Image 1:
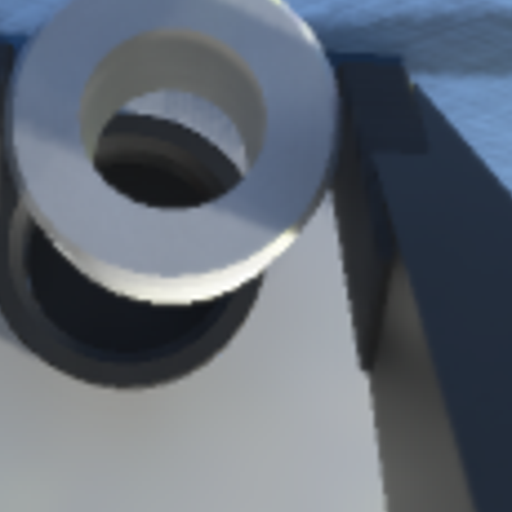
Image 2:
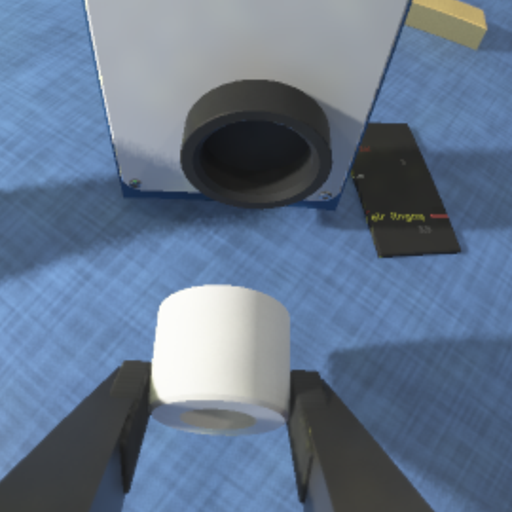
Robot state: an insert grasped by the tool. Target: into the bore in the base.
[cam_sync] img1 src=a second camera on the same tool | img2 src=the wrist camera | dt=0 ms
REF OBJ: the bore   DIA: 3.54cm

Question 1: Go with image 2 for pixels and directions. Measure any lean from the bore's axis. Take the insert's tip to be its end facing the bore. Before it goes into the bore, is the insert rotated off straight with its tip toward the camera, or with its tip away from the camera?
It's rotated with its tip away from the camera.

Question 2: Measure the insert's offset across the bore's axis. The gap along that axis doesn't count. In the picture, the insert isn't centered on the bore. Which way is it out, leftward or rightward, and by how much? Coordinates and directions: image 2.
Leftward, 6.7 mm

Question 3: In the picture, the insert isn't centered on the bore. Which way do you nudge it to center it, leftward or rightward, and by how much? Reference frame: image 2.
Rightward, 6.7 mm
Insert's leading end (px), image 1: [169, 164]
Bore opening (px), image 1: [125, 247]
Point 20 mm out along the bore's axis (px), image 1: [122, 226]
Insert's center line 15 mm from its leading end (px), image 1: [171, 141]
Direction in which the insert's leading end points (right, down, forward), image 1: [-0.07, 0.28, 0.96]
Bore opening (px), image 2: [255, 165]
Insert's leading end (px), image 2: [224, 318]
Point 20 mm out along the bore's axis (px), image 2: [253, 216]
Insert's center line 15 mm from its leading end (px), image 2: [220, 371]
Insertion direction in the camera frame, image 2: [0.04, -0.94, 0.32]
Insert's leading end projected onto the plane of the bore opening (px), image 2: [234, 169]
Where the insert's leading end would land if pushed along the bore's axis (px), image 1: [166, 234]

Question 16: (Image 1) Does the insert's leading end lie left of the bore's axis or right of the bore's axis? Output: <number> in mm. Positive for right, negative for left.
+6.8

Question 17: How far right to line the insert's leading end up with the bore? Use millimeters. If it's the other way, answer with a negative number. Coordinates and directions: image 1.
-6.8

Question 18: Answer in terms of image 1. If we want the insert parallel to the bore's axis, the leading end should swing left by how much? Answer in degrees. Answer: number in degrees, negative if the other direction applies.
0
